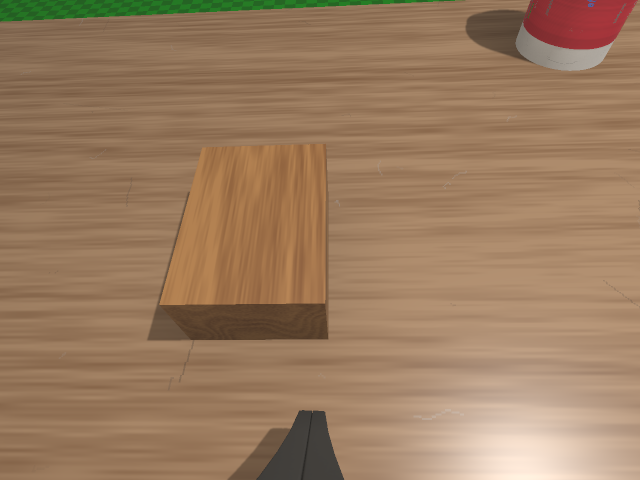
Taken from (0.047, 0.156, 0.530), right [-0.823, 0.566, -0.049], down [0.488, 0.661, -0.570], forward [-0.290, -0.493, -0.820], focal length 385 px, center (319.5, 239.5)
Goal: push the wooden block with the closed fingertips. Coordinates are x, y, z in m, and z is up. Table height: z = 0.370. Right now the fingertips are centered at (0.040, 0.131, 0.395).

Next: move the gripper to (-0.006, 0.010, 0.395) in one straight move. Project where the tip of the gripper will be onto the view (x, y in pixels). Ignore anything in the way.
(256, 150)

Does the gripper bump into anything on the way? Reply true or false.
true

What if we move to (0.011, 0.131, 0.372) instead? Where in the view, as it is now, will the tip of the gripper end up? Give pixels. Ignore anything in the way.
(379, 380)
